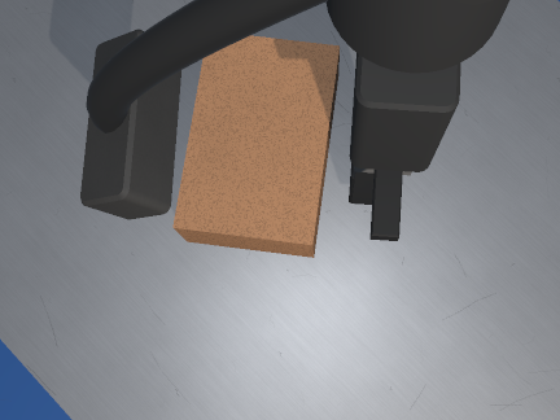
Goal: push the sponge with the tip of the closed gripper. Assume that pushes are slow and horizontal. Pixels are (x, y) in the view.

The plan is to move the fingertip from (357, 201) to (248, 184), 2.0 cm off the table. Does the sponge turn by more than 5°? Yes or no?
Yes

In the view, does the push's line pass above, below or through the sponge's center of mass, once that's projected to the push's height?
Below it

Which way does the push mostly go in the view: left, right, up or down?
left
